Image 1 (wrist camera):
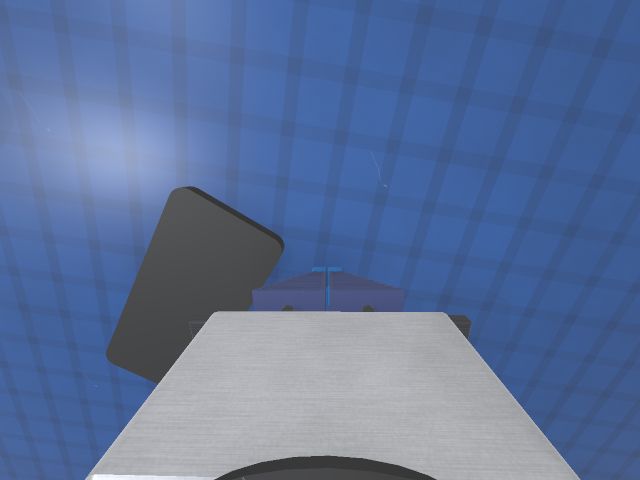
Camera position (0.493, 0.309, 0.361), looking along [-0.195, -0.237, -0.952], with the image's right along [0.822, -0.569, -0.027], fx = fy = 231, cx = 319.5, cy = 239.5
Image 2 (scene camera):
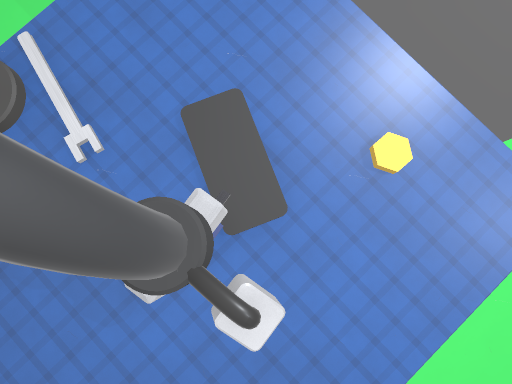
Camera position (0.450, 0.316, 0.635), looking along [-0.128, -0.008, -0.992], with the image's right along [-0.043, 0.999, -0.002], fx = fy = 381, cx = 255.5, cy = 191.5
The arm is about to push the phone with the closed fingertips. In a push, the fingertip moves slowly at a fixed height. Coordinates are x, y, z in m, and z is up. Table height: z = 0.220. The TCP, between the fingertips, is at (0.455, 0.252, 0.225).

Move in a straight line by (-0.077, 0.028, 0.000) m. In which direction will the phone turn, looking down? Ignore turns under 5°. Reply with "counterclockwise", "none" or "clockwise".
counterclockwise

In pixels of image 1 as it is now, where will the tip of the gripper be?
(212, 302)
